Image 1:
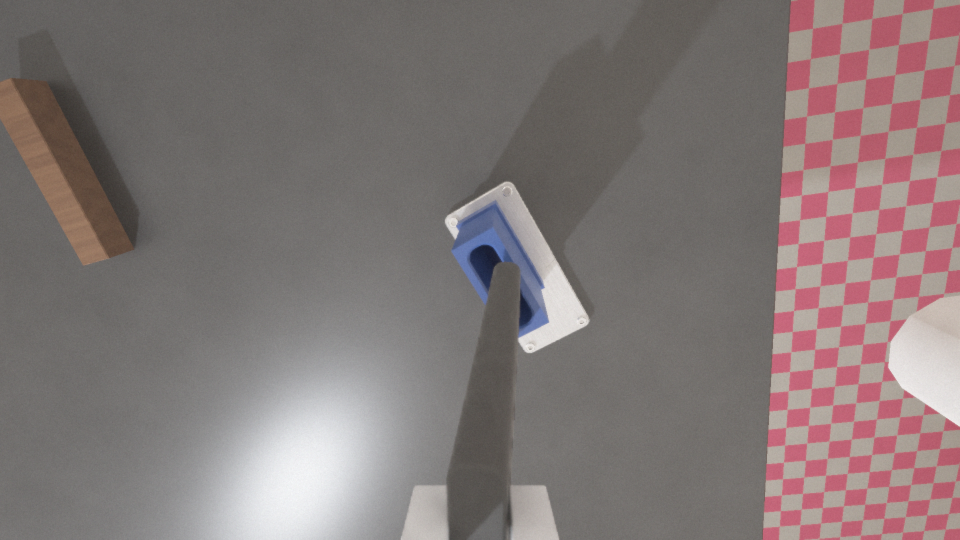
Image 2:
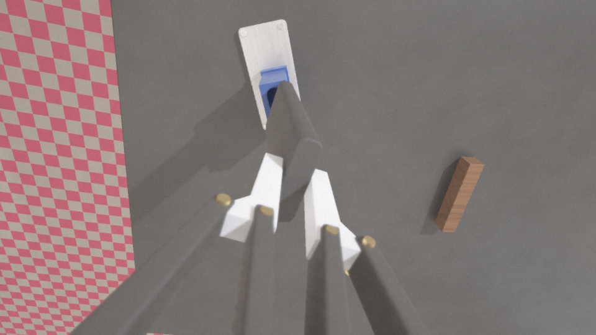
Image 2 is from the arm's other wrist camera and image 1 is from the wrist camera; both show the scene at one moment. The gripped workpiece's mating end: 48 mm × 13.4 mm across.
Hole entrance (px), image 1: [501, 287]
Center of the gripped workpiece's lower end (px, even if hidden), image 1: [506, 305]
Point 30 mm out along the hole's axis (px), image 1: [501, 310]
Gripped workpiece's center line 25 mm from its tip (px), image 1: [503, 328]
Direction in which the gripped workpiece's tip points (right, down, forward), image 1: [0.11, -0.34, 0.93]
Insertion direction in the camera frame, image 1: [0.04, -0.31, 0.95]
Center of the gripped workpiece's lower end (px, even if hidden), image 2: [279, 107]
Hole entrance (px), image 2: [279, 114]
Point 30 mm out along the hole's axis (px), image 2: [278, 125]
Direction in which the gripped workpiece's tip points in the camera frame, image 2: [-0.12, -0.46, 0.88]
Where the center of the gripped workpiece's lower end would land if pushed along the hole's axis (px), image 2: [279, 105]
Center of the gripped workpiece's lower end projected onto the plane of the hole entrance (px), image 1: [506, 302]
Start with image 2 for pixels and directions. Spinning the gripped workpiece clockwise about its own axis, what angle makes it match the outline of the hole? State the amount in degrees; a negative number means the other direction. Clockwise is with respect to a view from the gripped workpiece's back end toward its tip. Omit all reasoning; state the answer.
-31
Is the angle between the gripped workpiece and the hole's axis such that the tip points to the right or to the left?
Left
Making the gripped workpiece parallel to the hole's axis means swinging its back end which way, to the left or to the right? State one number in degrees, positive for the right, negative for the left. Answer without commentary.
-4
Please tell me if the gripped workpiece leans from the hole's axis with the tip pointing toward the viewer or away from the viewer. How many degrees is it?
1° away
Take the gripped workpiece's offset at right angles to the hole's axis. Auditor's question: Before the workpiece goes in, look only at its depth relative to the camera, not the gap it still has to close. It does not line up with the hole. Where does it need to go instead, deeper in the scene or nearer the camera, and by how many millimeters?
Deeper in the scene, 8.4 mm
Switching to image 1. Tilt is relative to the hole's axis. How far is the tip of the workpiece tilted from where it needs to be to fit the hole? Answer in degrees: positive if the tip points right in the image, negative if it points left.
+4°
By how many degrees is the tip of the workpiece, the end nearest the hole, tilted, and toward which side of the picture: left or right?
4° to the right
